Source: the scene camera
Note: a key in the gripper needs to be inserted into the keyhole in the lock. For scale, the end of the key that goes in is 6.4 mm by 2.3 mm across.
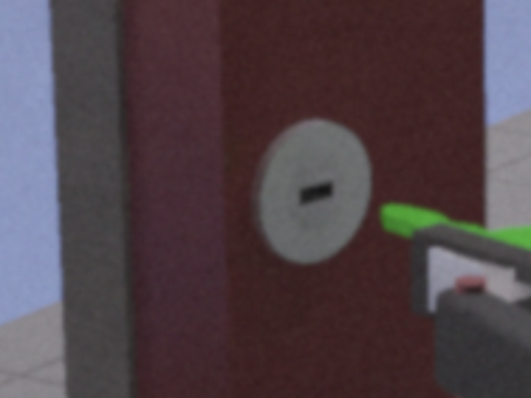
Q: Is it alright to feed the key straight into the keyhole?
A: Yes. It's lined up and straight, so slide it straight in.
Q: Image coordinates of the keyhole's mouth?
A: (316, 192)
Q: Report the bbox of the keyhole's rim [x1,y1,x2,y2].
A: [299, 180, 333, 205]
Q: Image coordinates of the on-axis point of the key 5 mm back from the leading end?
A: (409, 220)
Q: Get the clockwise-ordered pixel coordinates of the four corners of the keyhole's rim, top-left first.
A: (299, 188), (333, 180), (333, 197), (299, 205)
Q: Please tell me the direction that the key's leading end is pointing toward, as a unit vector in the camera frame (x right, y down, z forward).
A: [-0.76, -0.20, 0.62]
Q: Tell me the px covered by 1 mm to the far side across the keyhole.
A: 4.6
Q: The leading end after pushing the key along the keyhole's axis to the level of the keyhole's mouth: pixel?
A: (316, 191)
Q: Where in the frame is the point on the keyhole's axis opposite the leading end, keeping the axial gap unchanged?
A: (387, 214)
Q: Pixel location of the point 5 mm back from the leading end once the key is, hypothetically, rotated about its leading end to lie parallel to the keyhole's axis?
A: (409, 220)
